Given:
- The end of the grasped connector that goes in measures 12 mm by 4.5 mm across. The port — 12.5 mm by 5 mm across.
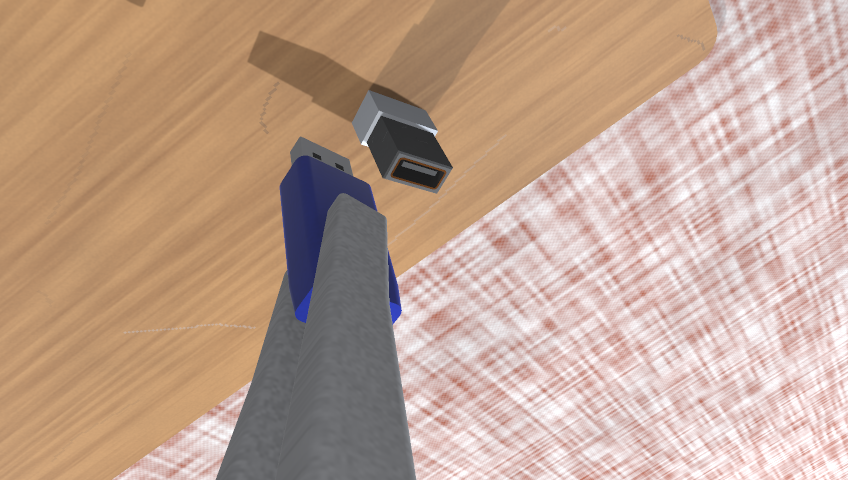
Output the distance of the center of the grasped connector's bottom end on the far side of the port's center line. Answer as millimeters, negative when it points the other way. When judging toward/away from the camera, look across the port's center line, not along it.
-21
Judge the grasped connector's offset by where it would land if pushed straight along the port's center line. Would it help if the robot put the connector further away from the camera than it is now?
Yes
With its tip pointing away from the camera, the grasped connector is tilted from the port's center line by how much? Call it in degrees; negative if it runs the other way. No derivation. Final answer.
4
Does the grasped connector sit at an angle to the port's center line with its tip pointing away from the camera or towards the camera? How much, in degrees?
4 deg away
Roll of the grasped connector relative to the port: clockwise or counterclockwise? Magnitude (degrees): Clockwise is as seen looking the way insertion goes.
6 deg clockwise
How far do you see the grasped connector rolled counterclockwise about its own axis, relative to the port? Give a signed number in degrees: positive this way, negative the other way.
-6
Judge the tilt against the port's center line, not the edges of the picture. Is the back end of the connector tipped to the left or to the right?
left
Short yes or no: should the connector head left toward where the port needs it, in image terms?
No
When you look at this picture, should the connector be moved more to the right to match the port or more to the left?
right
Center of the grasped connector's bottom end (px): [320, 155]
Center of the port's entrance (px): [418, 173]
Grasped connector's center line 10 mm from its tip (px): [324, 181]
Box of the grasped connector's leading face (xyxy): [289, 135, 349, 175]
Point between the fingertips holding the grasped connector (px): [334, 248]
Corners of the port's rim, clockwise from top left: [401, 158], [445, 172], [435, 188], [391, 175]
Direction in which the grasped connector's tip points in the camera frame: [-0.21, -0.61, 0.77]
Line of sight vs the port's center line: 39 deg
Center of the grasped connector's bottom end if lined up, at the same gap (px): [427, 190]
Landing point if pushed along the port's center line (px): [314, 138]
